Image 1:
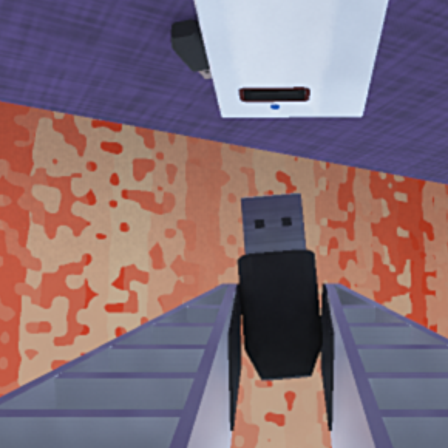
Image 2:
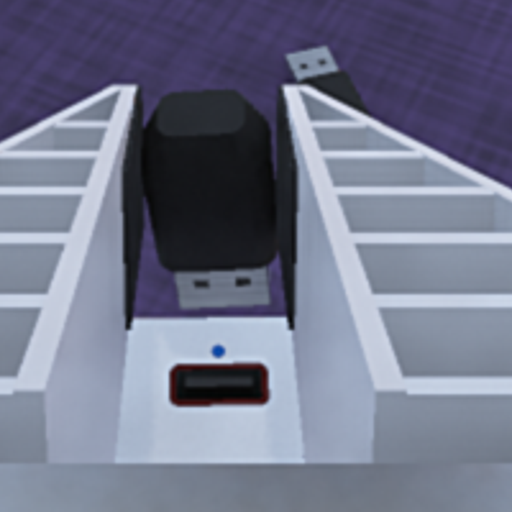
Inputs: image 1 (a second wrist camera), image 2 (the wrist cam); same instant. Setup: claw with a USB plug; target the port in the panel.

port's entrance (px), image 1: [274, 94]
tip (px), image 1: [270, 198]
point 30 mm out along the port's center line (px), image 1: [274, 238]
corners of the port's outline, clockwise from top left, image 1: [242, 89], [305, 88], [305, 99], [244, 100]
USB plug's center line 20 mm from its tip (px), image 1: [279, 296]
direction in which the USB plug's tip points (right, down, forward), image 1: [-0.09, -0.98, 0.18]
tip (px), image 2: [225, 293]
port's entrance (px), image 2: [219, 384]
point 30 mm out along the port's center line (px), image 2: [220, 264]
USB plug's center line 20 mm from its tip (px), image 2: [212, 199]
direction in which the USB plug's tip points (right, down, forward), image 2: [0.09, 0.68, 0.72]
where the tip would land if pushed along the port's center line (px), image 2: [224, 375]
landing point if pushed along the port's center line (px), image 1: [271, 97]
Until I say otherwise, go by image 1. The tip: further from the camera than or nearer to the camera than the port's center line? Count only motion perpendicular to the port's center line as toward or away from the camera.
further
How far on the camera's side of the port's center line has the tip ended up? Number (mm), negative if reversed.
-1
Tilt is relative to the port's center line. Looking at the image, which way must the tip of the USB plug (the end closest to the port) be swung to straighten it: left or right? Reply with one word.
right
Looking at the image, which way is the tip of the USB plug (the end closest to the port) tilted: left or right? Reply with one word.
left
